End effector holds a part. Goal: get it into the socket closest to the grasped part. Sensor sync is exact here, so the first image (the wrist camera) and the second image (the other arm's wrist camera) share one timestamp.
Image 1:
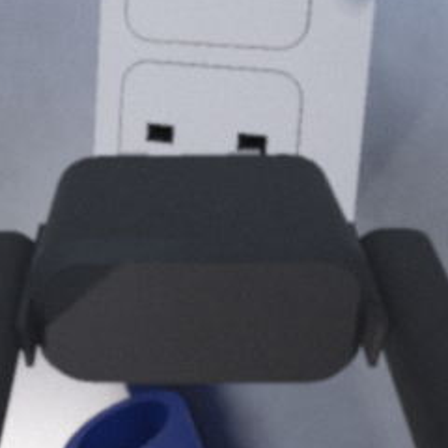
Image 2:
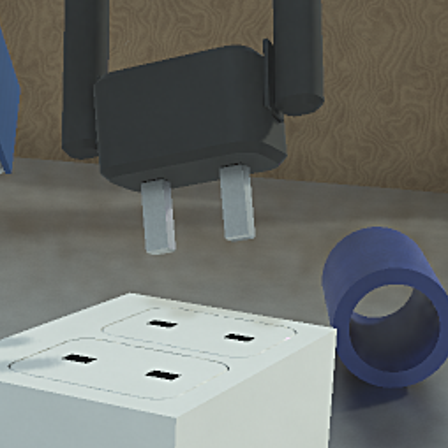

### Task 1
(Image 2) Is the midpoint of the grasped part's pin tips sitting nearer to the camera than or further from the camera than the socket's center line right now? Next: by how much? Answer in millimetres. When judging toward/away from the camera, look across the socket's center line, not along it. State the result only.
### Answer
0.9 mm further
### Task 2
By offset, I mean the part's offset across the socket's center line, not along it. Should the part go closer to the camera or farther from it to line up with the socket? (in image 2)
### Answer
Closer
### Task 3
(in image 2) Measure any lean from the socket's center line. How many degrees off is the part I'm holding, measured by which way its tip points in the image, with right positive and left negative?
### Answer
7.1°
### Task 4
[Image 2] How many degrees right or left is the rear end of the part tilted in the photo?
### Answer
7.1° left.
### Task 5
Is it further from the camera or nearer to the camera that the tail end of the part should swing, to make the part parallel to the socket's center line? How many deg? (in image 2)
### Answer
23.0° nearer
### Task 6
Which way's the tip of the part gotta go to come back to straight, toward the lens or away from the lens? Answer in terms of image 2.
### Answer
Away
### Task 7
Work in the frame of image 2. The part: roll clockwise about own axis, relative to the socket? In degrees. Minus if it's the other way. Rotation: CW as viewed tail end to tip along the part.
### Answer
-1.7
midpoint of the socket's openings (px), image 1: (205,138)
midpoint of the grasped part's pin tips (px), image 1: (187,158)
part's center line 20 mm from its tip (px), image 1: (191,217)
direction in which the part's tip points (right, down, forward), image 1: [0.02, -0.40, 0.92]
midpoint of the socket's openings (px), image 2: (200,330)
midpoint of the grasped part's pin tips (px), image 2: (200,246)
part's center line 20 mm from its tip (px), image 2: (193,167)
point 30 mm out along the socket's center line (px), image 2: (205,213)
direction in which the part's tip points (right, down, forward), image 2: [0.09, 0.99, -0.08]
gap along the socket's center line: 21.6 mm
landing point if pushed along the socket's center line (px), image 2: (196,329)
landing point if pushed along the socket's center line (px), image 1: (210,140)
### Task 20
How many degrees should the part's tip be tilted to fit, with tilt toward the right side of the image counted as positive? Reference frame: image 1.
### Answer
15.6°
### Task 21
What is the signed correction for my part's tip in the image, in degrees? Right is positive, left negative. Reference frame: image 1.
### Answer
15.6°
